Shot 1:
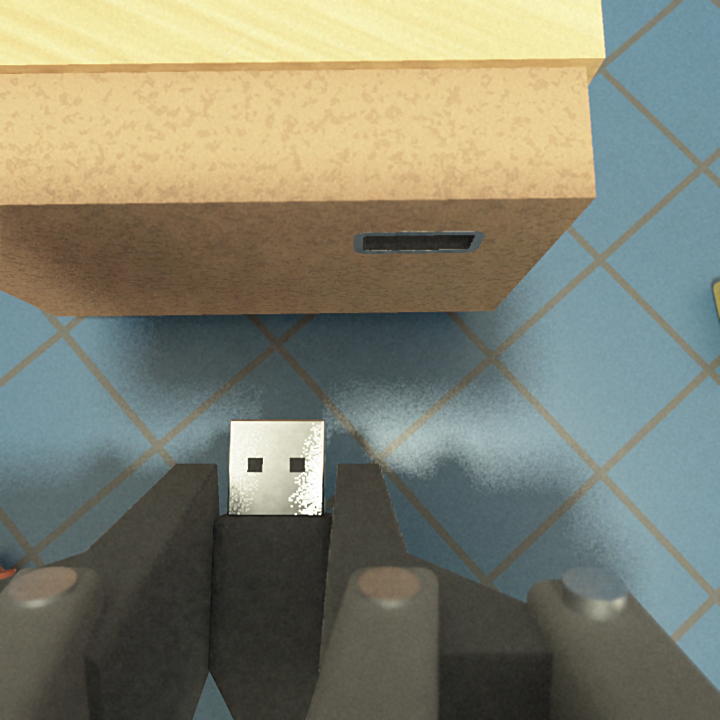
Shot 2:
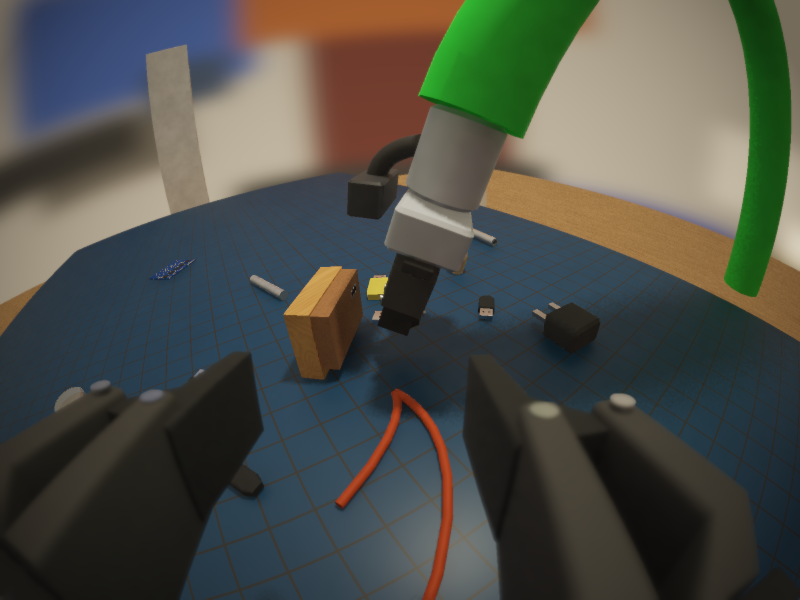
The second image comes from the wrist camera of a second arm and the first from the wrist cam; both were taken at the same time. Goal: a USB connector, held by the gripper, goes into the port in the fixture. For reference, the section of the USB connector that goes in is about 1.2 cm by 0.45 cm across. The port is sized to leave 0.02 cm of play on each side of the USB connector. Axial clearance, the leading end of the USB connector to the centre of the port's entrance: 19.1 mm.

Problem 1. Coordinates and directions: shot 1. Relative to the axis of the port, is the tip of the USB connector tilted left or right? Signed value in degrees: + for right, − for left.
1

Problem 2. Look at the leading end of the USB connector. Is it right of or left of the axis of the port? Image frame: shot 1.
Left

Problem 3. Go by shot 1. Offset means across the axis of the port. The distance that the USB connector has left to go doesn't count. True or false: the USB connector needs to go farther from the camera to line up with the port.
False

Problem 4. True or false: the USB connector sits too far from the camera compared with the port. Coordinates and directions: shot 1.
True

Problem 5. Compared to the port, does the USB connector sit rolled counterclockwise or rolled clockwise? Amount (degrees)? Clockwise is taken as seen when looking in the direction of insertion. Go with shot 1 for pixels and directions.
0 degrees

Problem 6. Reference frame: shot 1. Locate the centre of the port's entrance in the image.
[417, 242]

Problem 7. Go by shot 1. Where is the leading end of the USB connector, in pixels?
[279, 420]

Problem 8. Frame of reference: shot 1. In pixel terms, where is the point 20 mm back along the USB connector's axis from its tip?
[276, 580]

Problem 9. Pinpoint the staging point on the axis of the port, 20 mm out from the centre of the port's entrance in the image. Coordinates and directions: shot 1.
[422, 418]

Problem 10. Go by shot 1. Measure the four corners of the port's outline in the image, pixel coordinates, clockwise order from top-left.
[362, 235], [476, 234], [468, 249], [362, 250]

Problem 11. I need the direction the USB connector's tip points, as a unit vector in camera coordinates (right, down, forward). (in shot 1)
[0.00, -0.99, 0.16]

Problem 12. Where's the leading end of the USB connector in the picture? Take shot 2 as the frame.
[373, 317]

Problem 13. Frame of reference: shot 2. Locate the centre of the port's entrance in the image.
[353, 290]

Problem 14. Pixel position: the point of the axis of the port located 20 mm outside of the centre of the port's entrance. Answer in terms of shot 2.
[377, 291]

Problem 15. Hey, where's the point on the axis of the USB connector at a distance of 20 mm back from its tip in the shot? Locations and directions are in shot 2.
[399, 318]

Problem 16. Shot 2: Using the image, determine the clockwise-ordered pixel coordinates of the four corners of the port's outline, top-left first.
[355, 284], [356, 289], [352, 297], [351, 291]

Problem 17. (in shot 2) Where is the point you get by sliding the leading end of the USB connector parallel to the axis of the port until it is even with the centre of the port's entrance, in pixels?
[350, 316]

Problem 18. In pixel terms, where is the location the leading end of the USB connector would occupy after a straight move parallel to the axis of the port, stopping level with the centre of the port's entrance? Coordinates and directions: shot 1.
[280, 278]
